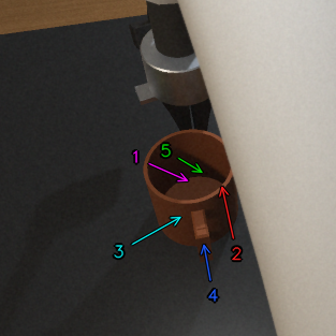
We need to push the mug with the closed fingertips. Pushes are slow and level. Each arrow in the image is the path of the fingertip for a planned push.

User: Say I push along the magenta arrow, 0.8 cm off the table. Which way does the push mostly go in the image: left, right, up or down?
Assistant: right

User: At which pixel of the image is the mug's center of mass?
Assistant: [195, 197]

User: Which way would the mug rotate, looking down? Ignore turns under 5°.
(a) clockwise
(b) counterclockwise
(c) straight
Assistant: a
